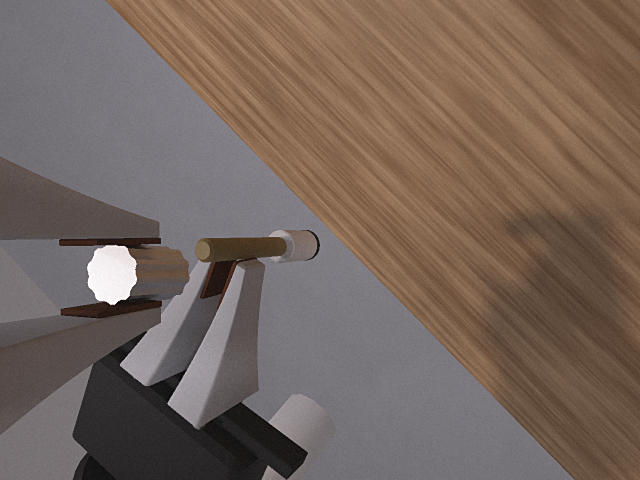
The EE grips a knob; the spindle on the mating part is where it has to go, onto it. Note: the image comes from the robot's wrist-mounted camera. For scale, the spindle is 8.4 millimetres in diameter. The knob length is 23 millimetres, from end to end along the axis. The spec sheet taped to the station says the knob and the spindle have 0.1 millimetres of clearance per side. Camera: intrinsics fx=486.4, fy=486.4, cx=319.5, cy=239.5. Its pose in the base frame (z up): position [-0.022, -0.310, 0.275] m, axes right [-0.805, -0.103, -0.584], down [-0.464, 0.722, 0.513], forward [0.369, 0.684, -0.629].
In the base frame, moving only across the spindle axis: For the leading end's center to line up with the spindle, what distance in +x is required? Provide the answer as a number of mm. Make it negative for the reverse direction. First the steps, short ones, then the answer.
Move down in the image ≈ -6.3 mm, along [-0.53, 0.70, 0.48]
Move away from the camera ≈ 3.7 mm, along [0.85, 0.44, 0.30]
x: -6.3 × -0.53 + 3.7 × 0.85 = 6.5 mm
Final answer: +6.5
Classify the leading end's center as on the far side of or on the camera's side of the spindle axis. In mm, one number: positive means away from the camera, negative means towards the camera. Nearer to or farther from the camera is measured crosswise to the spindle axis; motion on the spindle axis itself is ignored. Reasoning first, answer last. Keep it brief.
Leading end at (167, 273), spindle at (202, 250)
Gap along the axis ≈ 21.7 mm
Pushed straight on, it lands at (212, 268)
Its miss has a component of 8.9 px towards the camera
Scale that way ≈ 2.39 px/mm
Offset = 8.9 / 2.39 = 3.7 mm
Final answer: -3.7
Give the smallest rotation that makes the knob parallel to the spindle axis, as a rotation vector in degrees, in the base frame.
[-7, 3, 2]
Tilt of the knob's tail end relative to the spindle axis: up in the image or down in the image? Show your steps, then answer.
Leading end at (167, 273)
20 mm back along its center line: (120, 273)
If it were straight, that would be at (112, 278)
The difference has a component of 4.9 px up in the image
At about 3.88 px/mm, that's 4.9 / 3.88 = 1.3 mm
Its tail end leans asin(1.3 / 20) = 4° that way, so its leading end points down in the image
Final answer: Up
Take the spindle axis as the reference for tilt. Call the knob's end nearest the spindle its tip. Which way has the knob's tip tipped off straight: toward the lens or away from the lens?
Away from the lens, by 7°.
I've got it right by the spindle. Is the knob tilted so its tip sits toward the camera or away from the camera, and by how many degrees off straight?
Tip away from the camera, 7°
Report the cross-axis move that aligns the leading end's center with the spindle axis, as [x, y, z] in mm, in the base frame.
[6.5, -2.7, -1.9]
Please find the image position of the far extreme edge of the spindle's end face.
(195, 251)
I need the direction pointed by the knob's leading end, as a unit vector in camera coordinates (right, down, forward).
[0.31, 0.06, 0.95]
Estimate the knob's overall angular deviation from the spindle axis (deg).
8°
